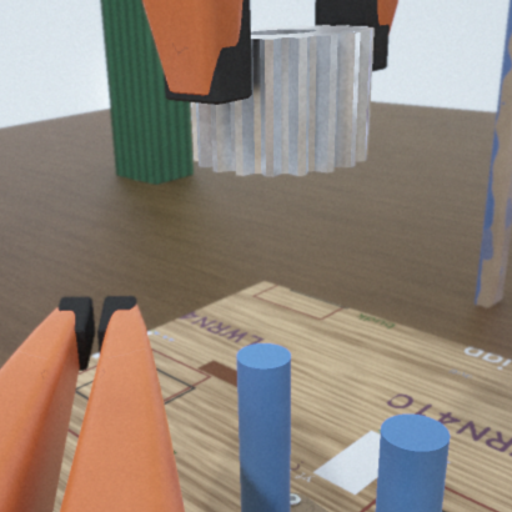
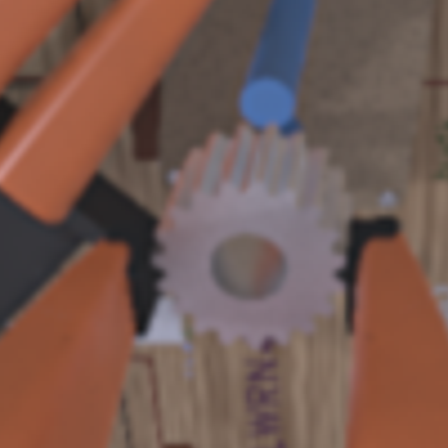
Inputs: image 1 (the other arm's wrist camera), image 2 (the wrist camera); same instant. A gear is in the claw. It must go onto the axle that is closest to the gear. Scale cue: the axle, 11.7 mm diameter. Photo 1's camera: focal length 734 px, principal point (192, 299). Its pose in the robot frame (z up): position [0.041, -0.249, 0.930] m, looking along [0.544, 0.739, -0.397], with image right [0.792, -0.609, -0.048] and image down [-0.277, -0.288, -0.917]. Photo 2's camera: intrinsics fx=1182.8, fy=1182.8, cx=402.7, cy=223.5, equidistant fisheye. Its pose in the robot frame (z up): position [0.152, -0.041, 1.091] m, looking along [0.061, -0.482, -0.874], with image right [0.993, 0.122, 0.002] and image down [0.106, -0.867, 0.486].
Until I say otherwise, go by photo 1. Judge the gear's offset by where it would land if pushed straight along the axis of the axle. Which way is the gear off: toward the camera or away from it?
Away from the camera, 1.4 mm.
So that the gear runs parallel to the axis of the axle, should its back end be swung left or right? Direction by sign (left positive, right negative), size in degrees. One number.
0.0
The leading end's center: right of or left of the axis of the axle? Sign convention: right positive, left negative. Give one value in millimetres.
3.5
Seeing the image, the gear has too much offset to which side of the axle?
The right
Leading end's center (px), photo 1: (279, 155)
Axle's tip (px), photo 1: (263, 355)
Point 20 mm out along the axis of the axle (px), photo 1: (262, 269)
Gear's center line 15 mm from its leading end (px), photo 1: (279, 75)
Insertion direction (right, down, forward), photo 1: [0.05, 0.92, 0.40]
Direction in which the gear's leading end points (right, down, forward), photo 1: [0.05, 0.92, 0.40]
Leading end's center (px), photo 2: (262, 204)
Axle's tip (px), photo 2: (267, 104)
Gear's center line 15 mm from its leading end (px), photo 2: (253, 245)
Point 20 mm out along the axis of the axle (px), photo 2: (257, 143)
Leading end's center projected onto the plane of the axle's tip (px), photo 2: (282, 111)
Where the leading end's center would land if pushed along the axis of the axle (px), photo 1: (280, 352)
